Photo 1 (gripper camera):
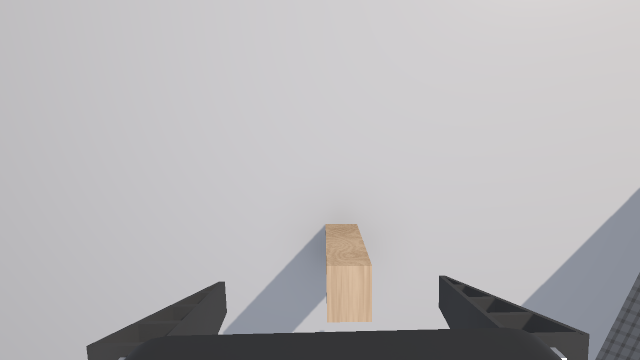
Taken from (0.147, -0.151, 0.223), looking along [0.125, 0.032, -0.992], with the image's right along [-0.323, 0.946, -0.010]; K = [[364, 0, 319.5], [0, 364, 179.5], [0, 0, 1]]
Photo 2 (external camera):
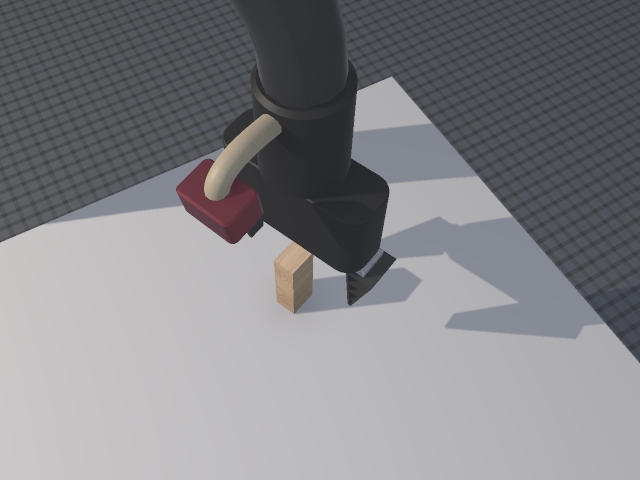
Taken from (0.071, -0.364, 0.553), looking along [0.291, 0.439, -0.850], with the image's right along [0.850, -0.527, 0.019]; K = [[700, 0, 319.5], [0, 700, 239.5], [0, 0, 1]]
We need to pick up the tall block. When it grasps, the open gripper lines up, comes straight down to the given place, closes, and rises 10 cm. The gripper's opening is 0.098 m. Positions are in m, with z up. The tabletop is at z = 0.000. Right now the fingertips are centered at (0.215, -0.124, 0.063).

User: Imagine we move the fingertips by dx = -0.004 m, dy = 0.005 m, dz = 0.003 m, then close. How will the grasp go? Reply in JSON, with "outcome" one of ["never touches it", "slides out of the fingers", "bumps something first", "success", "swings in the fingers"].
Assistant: {"outcome": "success"}
